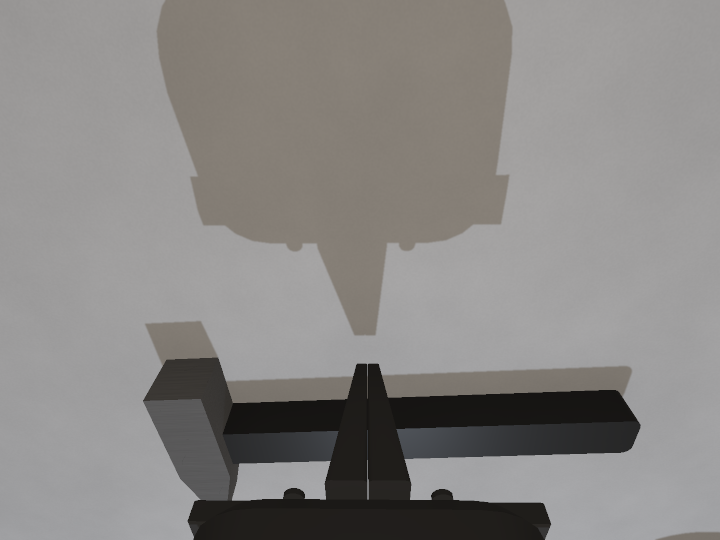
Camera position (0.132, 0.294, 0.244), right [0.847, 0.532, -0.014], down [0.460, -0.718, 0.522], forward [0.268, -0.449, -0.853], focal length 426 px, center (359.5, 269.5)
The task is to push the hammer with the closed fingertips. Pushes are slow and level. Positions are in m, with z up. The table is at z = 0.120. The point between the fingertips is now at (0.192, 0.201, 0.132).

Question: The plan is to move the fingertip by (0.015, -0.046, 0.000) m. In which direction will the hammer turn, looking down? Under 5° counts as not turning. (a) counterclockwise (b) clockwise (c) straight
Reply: b

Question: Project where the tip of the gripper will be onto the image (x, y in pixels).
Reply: (337, 453)

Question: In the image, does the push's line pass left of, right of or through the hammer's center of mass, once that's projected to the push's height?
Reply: Right of it

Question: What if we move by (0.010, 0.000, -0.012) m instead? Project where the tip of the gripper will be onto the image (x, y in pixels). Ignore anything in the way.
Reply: (388, 360)
